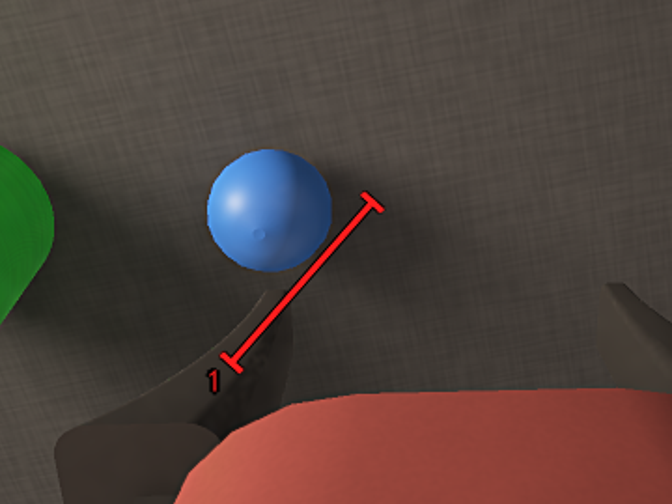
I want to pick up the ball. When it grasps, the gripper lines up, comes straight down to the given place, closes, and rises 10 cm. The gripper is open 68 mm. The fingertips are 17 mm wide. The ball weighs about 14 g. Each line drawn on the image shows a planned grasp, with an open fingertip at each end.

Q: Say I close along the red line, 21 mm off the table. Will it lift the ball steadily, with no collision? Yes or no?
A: No
